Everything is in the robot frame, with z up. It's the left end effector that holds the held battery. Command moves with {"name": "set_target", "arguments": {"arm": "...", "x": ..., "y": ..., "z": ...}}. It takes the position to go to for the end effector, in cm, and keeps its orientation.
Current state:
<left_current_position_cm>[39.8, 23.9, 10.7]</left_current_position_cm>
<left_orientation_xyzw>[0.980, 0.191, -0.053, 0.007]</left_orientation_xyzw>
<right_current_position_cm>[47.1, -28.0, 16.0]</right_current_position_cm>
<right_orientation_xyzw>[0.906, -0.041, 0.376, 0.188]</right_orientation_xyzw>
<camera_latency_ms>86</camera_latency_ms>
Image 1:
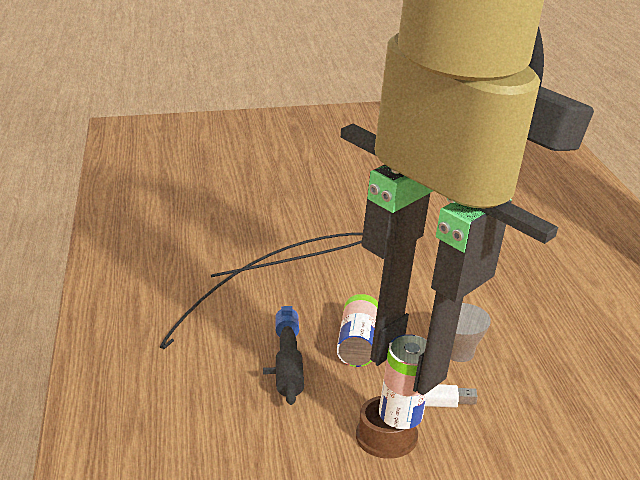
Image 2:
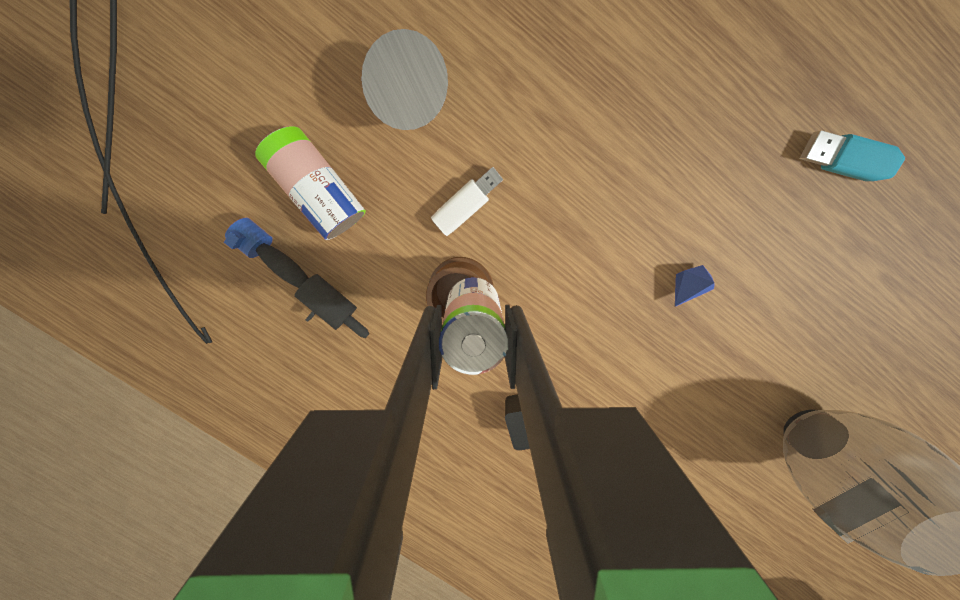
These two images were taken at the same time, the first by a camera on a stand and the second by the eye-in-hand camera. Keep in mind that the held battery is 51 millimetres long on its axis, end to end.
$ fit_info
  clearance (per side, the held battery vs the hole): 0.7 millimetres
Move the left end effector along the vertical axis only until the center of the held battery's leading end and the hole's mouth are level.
{"name": "set_target", "arguments": {"arm": "left", "x": 39.8, "y": 23.9, "z": 10.1}}

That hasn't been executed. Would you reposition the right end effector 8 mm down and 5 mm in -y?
{"name": "set_target", "arguments": {"arm": "right", "x": 47.1, "y": -28.5, "z": 15.2}}
